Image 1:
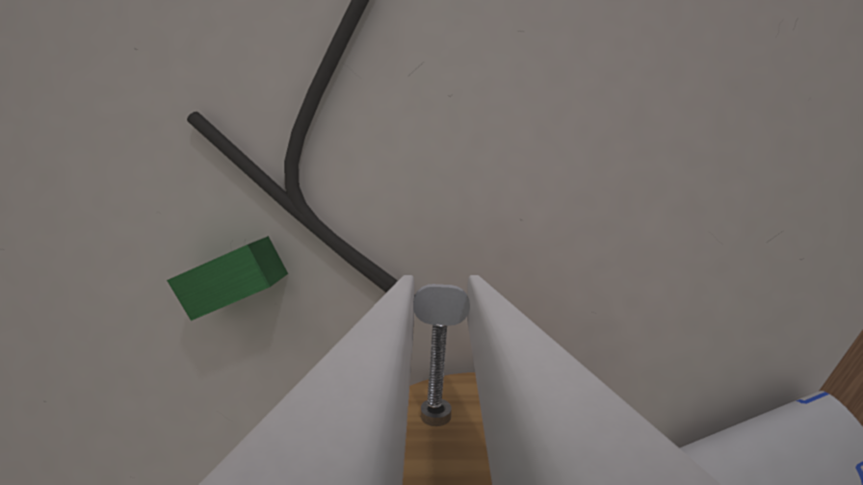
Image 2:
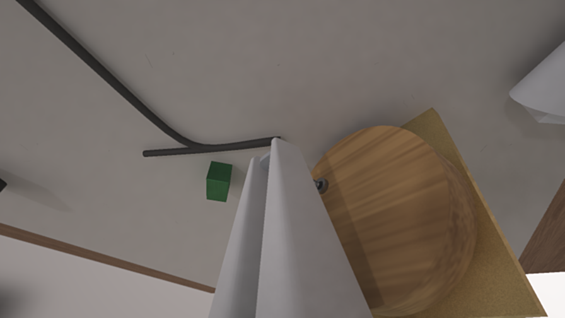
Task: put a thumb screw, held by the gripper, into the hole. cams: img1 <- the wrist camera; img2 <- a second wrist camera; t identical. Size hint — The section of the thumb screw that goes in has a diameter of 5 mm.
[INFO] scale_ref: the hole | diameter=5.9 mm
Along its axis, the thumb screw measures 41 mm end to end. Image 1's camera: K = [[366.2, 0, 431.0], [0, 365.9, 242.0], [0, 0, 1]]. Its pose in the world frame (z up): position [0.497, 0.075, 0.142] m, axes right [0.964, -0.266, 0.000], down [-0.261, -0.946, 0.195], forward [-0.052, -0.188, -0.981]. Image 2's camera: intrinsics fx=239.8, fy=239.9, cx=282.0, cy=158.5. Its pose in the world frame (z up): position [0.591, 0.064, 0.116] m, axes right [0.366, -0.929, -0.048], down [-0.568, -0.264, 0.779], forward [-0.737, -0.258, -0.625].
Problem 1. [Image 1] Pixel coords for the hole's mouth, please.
[436, 407]
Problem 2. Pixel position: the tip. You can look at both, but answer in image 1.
[434, 403]
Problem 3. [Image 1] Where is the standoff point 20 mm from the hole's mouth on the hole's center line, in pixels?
[436, 352]
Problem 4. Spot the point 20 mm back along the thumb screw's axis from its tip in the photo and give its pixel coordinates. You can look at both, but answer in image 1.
[438, 347]
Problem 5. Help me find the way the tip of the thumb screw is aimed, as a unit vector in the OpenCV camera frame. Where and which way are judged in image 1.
[-0.06, 0.98, 0.18]
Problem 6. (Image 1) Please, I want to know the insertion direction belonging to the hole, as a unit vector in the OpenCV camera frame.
[0.00, 0.98, 0.20]
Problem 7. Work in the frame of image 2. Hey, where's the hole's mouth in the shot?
[319, 185]
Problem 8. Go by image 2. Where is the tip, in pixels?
[316, 185]
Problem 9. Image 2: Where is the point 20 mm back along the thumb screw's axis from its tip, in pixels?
[292, 171]
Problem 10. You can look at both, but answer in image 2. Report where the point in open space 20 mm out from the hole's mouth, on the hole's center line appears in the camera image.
[294, 173]
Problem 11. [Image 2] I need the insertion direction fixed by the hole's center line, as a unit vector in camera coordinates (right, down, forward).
[0.80, 0.41, 0.44]
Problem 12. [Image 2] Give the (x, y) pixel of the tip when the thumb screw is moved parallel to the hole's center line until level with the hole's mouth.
[318, 186]
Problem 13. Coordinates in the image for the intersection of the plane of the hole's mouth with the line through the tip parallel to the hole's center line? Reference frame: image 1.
[434, 409]
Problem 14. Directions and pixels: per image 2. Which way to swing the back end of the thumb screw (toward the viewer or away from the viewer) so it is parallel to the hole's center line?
Away
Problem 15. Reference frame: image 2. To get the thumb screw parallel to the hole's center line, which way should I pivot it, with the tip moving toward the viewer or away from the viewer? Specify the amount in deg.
2 deg toward
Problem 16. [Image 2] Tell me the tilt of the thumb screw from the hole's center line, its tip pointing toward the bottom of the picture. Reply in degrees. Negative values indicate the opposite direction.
3
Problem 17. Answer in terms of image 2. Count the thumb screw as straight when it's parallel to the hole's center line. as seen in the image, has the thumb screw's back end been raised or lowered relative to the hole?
it's been raised.
